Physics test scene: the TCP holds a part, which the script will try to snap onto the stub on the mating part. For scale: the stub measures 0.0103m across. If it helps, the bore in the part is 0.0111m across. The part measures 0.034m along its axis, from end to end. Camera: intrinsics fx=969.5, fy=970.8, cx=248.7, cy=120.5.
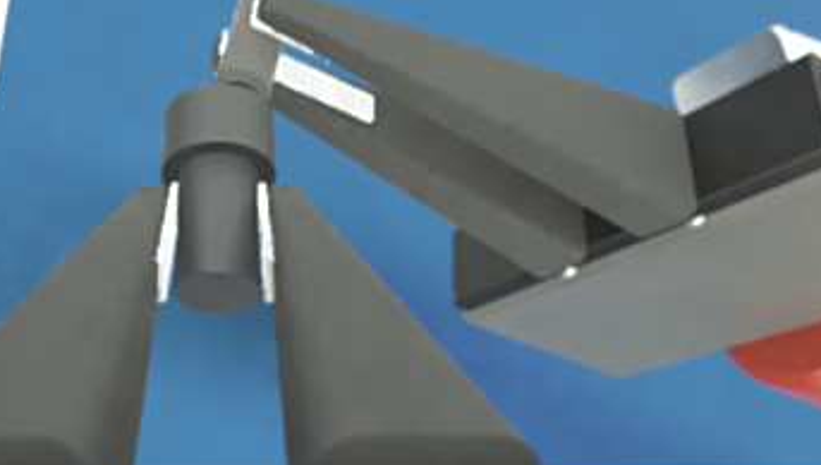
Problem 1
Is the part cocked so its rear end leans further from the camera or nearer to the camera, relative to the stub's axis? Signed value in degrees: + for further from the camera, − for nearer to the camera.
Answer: -4
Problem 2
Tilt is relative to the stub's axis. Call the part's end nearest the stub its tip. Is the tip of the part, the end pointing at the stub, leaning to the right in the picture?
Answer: No
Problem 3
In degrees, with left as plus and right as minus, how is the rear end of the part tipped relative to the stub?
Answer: -13°
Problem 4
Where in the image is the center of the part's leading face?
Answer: [219, 118]
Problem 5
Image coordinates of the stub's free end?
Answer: [239, 94]
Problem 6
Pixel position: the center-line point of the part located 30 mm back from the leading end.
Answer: [217, 271]
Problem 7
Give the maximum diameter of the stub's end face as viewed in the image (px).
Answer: 41 px
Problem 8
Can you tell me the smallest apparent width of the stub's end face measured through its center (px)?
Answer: 25 px
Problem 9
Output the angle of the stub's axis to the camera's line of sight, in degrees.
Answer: 52°
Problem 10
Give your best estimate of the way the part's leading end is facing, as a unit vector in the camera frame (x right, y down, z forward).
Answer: [-0.01, -0.78, 0.62]
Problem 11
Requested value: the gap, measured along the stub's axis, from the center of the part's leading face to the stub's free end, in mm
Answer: 5.9 mm
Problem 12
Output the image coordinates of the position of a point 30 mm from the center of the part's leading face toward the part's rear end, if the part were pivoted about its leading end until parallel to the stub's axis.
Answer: [172, 269]
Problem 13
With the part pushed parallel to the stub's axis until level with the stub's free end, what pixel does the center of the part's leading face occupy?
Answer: [227, 92]
